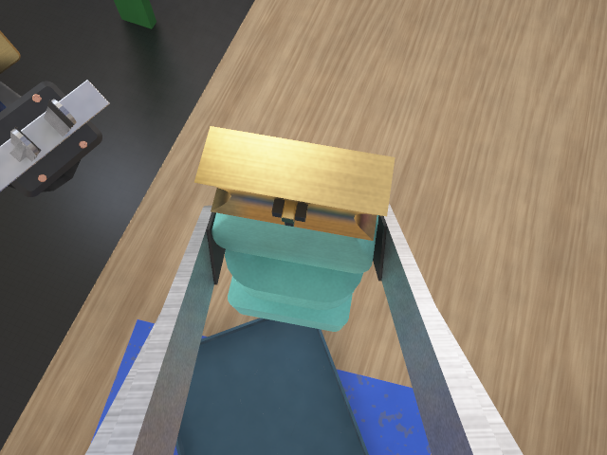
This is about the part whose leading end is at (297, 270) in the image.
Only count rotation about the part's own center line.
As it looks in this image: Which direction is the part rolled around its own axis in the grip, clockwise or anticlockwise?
clockwise
